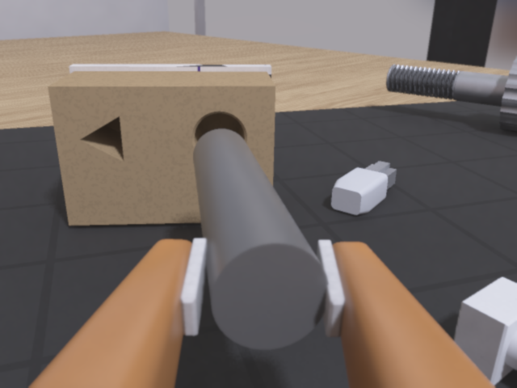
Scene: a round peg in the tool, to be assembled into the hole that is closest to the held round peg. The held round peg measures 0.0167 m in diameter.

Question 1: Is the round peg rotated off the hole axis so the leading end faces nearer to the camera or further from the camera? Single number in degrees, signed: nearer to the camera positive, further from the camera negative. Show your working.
Leading end at (221, 156)
50 mm back along its center line: (242, 217)
If it were straight, that would be at (222, 235)
The difference has a component of 17.1 px nearer to the camera
At about 4.47 px/mm, that's 17.1 / 4.47 = 3.8 mm
Its rear end leans asin(3.8 / 50) = 4° that way, so its leading end points further from the camera
Answer: -4

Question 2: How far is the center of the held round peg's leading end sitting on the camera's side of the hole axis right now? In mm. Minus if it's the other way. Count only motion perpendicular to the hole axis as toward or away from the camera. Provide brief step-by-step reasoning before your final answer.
Leading end at (221, 156), hole at (219, 138)
Gap along the axis ≈ 25.3 mm
Pushed straight in, it lands at (220, 133)
Its miss has a component of 5.0 px nearer to the camera
Scale that way ≈ 2.81 px/mm
Offset = 5.0 / 2.81 = 1.8 mm
Answer: 1.8
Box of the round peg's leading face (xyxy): [193, 129, 249, 183]
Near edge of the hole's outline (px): (219, 113)
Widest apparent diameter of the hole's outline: 50 px
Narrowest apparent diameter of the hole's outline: 48 px
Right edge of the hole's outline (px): (244, 138)
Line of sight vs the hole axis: 16°
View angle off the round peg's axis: 15°
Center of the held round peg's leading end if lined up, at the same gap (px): (219, 162)
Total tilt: 6°
